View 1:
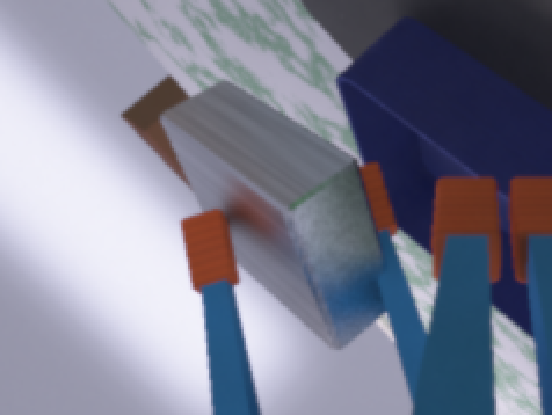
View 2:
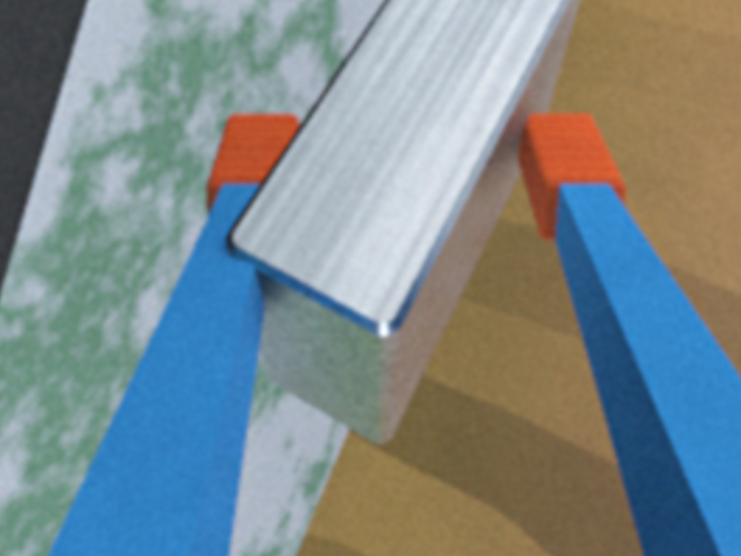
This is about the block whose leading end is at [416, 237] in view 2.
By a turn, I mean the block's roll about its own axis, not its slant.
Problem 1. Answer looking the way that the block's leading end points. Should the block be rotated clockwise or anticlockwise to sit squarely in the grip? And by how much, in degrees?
Anticlockwise, 28°
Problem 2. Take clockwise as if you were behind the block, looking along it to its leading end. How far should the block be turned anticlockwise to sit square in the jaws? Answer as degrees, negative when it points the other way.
28
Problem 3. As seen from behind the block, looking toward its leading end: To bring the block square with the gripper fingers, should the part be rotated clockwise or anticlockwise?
Anticlockwise
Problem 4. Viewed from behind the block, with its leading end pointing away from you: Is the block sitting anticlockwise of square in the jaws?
No
